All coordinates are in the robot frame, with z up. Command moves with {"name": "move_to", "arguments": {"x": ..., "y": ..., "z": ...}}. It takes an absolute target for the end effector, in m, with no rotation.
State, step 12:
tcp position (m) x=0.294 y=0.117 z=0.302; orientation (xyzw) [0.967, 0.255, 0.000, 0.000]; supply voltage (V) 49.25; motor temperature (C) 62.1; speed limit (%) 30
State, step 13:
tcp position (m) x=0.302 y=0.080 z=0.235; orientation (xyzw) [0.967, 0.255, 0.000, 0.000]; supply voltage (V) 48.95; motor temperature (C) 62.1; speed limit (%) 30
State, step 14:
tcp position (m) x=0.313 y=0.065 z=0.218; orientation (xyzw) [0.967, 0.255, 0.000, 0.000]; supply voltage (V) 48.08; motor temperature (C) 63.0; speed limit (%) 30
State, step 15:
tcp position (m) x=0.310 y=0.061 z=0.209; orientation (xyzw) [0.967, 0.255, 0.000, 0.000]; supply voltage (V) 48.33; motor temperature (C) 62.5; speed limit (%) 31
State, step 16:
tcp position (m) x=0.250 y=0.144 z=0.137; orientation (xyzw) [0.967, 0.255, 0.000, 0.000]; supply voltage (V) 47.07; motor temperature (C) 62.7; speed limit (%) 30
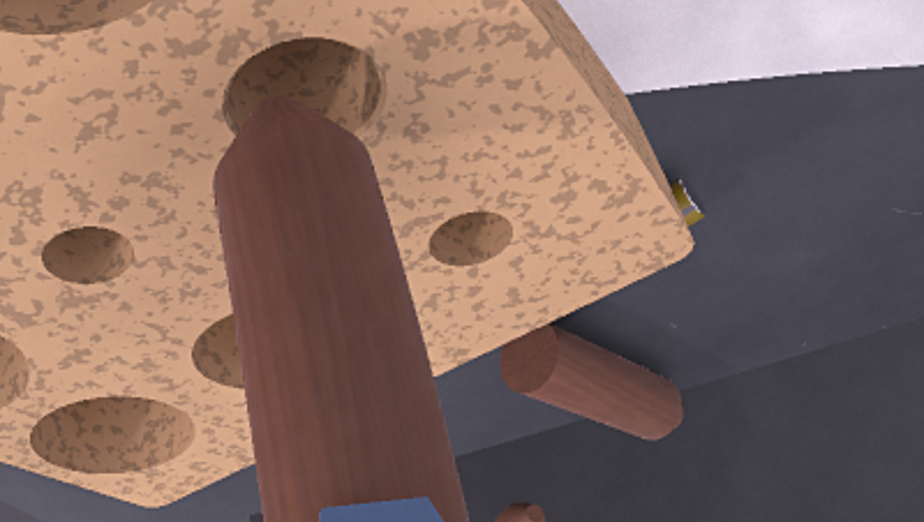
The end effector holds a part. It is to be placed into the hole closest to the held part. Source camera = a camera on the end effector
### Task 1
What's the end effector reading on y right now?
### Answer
0.144 m
